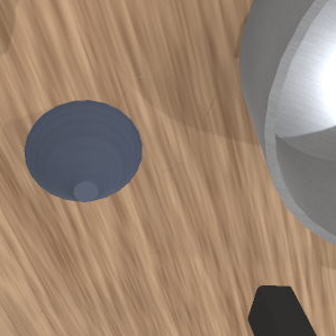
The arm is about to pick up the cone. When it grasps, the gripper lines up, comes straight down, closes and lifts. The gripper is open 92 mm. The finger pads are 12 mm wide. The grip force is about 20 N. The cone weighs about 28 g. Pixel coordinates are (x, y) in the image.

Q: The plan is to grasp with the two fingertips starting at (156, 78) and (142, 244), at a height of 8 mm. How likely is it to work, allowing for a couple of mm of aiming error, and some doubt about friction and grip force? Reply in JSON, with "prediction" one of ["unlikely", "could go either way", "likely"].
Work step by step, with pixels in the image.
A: Way in: clear.
Between the pads: nothing. They close 2 mm to the side of it.
Answer: {"prediction": "unlikely"}
